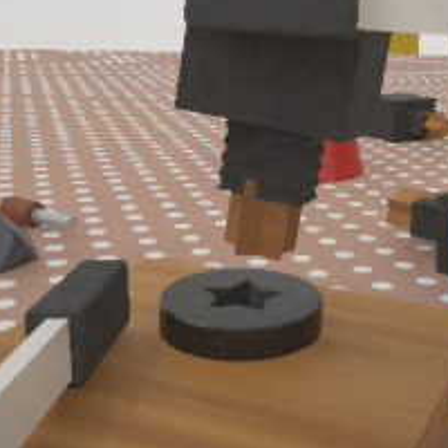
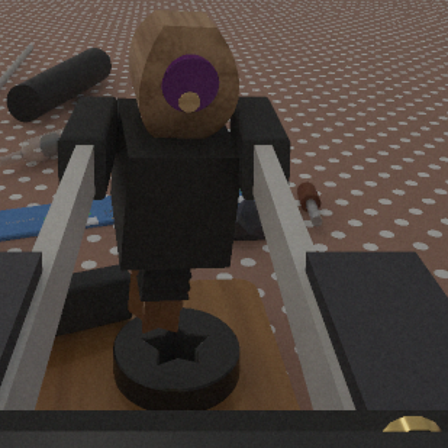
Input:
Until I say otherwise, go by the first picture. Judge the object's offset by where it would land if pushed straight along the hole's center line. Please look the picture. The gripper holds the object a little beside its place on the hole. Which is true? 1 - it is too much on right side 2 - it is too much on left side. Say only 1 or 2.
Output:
1
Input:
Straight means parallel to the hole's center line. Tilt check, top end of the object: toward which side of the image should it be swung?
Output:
Left
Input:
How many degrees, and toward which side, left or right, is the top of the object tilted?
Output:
7.4 degrees, right
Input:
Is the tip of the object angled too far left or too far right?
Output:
Too far left
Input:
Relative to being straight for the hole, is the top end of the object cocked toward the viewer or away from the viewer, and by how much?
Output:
Away from the viewer, 1.6°
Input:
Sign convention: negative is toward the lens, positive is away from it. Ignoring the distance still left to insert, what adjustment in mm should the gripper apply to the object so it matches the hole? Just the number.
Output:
7.2
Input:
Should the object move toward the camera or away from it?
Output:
away
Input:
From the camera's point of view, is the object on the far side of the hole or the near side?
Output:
The near side
